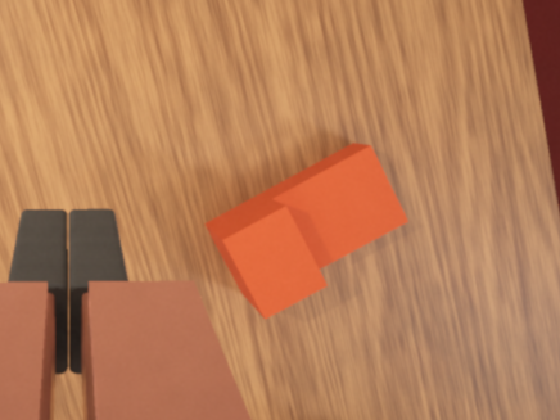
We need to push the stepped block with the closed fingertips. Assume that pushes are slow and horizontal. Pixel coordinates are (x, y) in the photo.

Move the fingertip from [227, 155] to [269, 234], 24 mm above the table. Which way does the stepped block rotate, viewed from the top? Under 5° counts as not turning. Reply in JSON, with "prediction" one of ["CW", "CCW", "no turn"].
{"prediction": "CCW"}
